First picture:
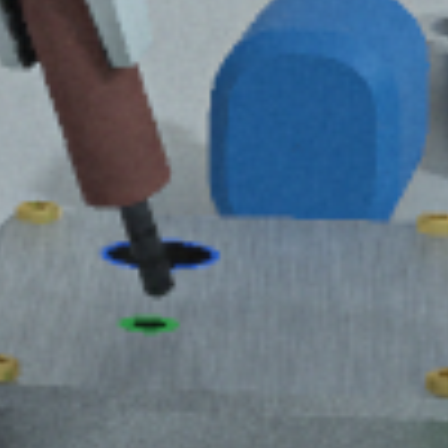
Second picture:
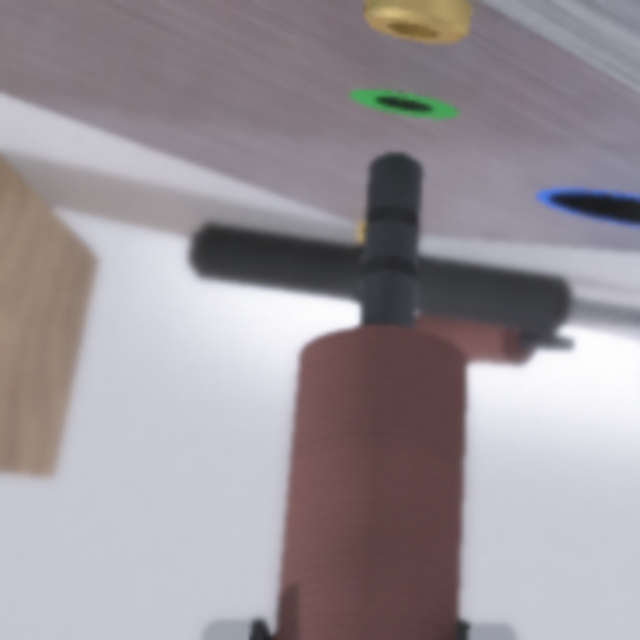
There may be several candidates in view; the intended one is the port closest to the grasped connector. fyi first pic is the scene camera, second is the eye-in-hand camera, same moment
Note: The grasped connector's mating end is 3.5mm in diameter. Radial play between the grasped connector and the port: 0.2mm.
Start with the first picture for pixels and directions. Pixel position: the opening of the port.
[149, 324]
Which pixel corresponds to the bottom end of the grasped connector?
[161, 291]
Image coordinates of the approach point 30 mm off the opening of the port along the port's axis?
[154, 64]
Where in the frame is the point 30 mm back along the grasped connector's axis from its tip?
[87, 60]
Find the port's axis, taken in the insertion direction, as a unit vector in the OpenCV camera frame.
[-0.02, 0.99, 0.15]
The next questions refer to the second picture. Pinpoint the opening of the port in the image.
[404, 103]
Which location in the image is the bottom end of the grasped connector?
[396, 161]
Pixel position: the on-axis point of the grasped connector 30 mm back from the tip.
[367, 622]
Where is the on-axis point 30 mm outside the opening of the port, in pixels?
[318, 585]
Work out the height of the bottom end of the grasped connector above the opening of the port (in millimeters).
3 mm
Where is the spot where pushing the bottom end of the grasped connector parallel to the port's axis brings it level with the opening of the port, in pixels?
[405, 111]
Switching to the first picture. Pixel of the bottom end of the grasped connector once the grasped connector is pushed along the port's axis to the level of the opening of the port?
[160, 320]
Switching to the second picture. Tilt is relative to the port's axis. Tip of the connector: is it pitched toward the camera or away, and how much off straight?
Away, 21°
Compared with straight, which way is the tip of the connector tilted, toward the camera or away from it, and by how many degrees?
Away from the camera, 21°
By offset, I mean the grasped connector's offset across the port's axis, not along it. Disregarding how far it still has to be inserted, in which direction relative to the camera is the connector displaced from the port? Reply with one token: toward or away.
away
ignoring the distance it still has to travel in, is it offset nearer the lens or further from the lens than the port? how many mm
further from the lens, 2 mm
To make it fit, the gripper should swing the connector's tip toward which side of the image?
Right
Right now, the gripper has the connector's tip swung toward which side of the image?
Left
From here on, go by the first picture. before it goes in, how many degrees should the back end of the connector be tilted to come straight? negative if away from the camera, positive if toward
-13°
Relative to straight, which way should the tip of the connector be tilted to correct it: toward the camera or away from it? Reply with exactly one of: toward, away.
toward
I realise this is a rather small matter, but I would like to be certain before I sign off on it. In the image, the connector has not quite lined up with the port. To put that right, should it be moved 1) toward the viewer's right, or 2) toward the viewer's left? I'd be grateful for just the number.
2
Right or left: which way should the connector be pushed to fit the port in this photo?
It should be pushed to the left.
